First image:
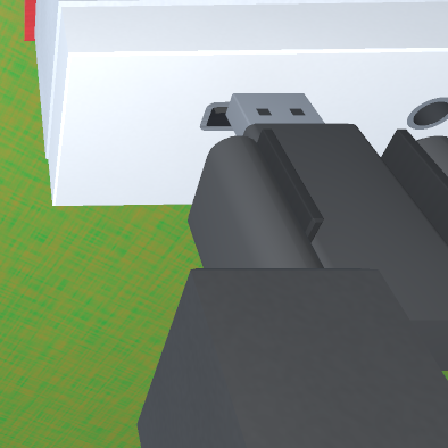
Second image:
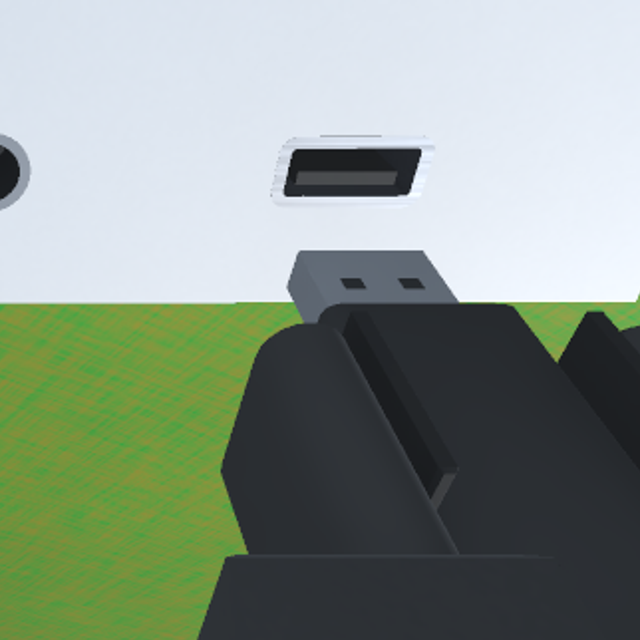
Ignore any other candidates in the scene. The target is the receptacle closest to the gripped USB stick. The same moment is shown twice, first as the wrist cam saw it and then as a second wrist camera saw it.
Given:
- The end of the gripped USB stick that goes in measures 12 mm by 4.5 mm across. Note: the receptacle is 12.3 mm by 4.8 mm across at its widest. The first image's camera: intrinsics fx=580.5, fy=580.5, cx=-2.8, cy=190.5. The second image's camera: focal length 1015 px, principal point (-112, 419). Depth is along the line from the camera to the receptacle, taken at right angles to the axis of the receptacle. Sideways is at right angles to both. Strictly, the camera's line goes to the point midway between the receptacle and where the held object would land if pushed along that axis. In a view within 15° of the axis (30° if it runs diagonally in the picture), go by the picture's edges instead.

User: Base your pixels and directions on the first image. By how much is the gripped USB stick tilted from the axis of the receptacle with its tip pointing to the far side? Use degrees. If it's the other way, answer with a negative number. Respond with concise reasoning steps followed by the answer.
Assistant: If it were straight, the gripped USB stick would be seen about 47° from end-on
It's seen about 41° from end-on
Its rear end leans 47 - 41 = 6° to the near side, so its tip points to the far side
So: 6
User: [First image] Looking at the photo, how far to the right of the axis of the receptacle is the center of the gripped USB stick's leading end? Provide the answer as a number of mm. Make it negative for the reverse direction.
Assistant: 4.0
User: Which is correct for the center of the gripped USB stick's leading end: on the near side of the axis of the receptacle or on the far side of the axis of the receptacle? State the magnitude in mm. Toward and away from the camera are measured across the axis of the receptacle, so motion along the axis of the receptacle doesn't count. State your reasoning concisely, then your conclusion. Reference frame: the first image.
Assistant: The first image: tip at (264, 103), receptacle at (242, 116)
The second image: tip at (353, 268), receptacle at (351, 172)
Let g be the gap along the axis, d the offset away from the first image's camera, and s the offset to the right in the first image
s ≈ 4.0 mm
In the first image it looks -0.6 mm out along the axis: 0.74 g + 0.67 d - 0.02 s = -0.6
In the second image it looks 7.1 mm out along the axis: 0.52 g - 0.82 d - 0.24 s = 7.1
Solving: g = 5.2 mm, d = -6.5 mm
So: Near side, 6.5 mm
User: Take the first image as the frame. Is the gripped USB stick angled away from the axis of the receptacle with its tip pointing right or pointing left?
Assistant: Left
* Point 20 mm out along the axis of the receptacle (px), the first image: (277, 200)
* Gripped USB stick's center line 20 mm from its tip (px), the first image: (311, 182)
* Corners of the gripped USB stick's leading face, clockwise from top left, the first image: (232, 92), (304, 92), (295, 114), (224, 114)
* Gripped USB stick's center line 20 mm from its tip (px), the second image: (435, 407)
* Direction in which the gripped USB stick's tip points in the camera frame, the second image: [0.00, -0.68, 0.74]
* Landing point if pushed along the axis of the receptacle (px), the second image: (334, 245)
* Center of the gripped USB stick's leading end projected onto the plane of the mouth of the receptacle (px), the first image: (254, 83)
